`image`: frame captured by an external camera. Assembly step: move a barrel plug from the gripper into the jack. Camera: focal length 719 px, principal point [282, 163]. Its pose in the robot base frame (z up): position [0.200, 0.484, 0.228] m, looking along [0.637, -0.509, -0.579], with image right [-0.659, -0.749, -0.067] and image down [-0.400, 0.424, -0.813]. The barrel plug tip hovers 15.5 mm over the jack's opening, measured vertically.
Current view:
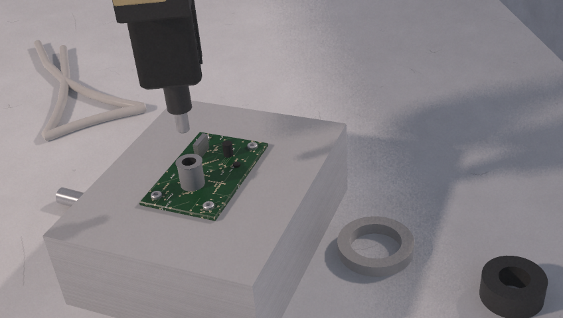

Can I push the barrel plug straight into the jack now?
Yes. It's lined up and straight, so slide it straight in.
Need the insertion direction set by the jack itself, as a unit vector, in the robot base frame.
[0.00, 0.00, -1.00]
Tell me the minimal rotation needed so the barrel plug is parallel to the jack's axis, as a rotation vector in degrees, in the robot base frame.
[0, 0, 0]
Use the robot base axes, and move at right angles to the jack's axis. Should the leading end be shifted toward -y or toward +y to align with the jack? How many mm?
0.0 mm
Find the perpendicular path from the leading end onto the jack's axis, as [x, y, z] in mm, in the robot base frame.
[0.0, 0.0, 0.0]
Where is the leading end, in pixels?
[183, 130]
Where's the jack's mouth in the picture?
[188, 161]
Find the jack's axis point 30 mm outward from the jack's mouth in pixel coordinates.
[178, 100]
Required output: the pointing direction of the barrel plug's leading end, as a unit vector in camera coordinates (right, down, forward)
[0.07, 0.81, 0.58]
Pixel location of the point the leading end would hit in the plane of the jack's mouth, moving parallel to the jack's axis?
[188, 161]
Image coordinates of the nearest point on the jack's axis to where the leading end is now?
[183, 130]
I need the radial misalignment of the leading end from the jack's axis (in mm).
0.0
